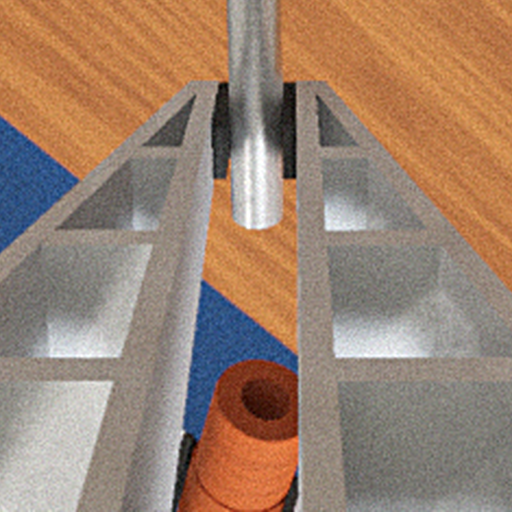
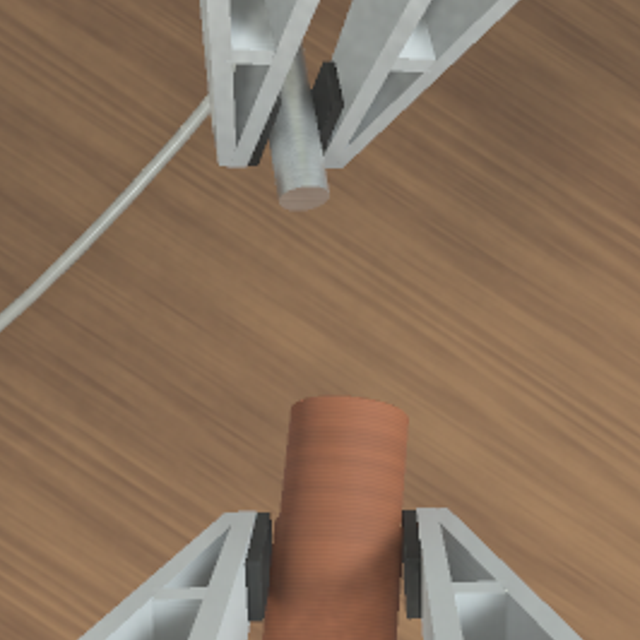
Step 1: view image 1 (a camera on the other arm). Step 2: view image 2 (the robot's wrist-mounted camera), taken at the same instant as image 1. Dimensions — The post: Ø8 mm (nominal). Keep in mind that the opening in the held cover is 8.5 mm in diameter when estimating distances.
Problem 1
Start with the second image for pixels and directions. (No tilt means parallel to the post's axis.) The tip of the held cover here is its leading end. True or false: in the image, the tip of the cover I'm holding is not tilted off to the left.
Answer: True

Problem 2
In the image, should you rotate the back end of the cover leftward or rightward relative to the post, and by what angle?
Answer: Rightward, 14°

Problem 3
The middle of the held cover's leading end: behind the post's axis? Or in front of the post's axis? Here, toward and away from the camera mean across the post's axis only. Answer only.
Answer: in front

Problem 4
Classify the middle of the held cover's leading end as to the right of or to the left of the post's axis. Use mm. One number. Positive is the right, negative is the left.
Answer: 1.3

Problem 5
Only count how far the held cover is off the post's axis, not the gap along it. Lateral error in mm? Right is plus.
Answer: 1.3 mm

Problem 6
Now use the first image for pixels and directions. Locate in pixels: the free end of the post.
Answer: (257, 213)

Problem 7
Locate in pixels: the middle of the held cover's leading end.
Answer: (265, 398)

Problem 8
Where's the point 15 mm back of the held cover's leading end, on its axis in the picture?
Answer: (246, 459)

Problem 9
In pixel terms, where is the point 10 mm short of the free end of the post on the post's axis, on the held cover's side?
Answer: (258, 267)

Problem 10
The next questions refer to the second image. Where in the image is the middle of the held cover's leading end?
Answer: (349, 412)

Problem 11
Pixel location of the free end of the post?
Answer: (304, 198)

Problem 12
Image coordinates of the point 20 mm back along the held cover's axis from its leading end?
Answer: (337, 550)

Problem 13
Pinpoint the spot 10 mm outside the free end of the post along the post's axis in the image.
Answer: (314, 257)

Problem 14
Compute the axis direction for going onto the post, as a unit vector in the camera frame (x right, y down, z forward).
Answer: [-0.17, -0.94, 0.29]

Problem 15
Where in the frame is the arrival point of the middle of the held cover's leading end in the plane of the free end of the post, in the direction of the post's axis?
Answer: (312, 194)

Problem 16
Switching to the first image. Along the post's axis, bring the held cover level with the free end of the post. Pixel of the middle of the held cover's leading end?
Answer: (263, 218)

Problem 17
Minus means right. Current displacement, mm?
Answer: -0.9 mm

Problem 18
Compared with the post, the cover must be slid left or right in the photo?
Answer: Left
